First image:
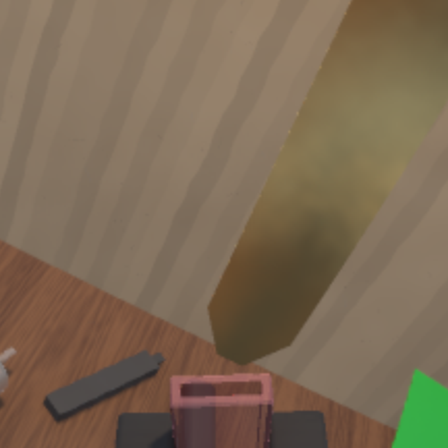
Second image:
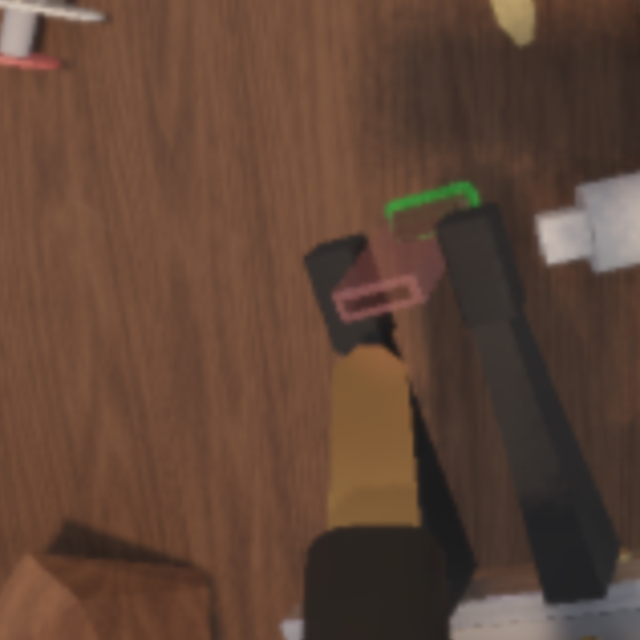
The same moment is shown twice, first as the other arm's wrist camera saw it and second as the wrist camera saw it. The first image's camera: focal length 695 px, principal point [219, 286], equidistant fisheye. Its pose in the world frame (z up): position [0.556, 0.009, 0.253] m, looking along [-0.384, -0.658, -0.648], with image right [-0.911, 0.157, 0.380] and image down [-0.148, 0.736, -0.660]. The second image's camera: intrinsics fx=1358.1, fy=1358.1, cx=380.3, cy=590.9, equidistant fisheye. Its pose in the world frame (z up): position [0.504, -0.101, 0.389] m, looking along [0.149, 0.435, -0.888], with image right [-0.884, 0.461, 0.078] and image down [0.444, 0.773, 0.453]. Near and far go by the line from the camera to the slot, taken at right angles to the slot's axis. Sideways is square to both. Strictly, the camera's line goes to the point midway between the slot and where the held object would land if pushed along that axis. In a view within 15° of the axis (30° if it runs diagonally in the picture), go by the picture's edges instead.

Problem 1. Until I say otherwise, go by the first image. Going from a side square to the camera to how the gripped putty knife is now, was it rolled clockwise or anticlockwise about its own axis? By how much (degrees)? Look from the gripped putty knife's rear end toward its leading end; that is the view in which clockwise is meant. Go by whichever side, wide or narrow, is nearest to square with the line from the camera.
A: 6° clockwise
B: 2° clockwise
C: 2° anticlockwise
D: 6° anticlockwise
D
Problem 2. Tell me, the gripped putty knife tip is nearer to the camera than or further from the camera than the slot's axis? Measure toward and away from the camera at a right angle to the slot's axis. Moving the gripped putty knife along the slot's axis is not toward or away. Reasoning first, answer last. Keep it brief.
The first image: leading end at [230, 358], slot at [221, 389]
The second image: leading end at [369, 348], slot at [376, 299]
Let g be the gap along the axis, d the offset away from the first image's camera, and s the offset to the right in the first image
s ≈ 1.2 mm
In the first image it looks 3.9 mm out along the axis: 0.55 g + 0.84 d - 0.01 s = 3.9
In the second image it looks 6.9 mm out along the axis: 0.5 g - 0.57 d - 0.65 s = 6.9
Solving: g = 11.8 mm, d = -3.1 mm
Final answer: Nearer
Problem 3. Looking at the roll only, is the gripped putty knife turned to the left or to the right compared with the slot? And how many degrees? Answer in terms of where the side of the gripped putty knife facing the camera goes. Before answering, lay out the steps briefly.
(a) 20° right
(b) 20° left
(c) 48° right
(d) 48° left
Across its leading end, its midline runs from [217, 352] to [243, 364]
Matched to the slot, that would run from [217, 356] to [243, 360]
So it's rolled about 20° to the left
Final answer: b
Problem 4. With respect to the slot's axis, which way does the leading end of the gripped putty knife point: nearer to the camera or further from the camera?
Further
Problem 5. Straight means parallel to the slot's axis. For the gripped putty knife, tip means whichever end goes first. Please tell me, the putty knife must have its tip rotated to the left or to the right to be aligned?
To the right.
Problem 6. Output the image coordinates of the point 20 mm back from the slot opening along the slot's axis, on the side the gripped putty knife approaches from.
[220, 298]
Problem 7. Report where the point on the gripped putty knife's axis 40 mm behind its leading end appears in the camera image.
[367, 111]
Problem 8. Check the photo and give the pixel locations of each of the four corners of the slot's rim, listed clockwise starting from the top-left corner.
[179, 383], [261, 380], [262, 394], [179, 397]
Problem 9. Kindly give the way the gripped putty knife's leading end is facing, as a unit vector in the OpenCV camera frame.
[-0.29, 0.61, 0.74]
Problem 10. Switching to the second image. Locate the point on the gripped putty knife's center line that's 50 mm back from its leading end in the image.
[373, 517]
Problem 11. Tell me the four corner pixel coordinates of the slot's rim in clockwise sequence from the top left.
[341, 301], [407, 284], [413, 297], [346, 314]
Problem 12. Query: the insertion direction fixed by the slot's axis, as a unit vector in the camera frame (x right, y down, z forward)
[0.27, -0.59, 0.76]
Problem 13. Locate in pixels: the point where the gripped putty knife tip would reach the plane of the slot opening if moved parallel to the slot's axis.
[390, 315]
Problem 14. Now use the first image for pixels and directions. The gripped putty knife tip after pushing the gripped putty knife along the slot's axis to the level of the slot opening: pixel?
[229, 407]
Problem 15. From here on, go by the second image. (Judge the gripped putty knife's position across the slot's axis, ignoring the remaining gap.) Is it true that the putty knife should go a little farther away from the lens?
No
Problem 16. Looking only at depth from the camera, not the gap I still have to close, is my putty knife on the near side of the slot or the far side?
It's on the far side.
